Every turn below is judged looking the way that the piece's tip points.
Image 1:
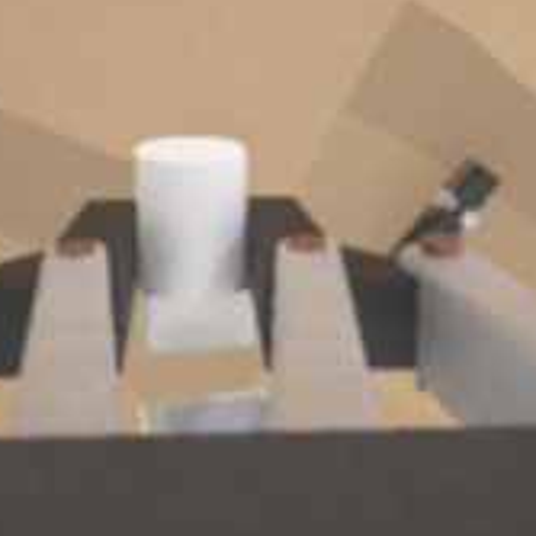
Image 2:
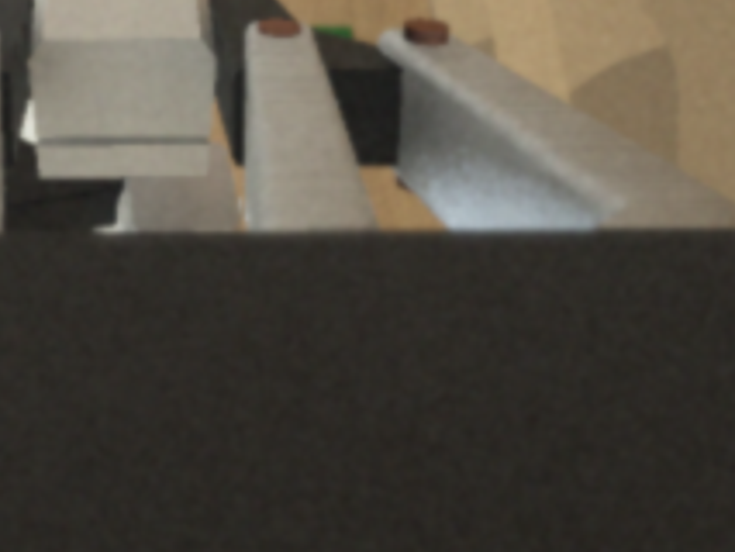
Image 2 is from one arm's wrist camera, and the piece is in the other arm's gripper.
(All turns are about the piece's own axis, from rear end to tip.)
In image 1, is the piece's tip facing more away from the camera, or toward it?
Away
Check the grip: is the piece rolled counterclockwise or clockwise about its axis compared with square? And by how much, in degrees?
Counterclockwise, 8°
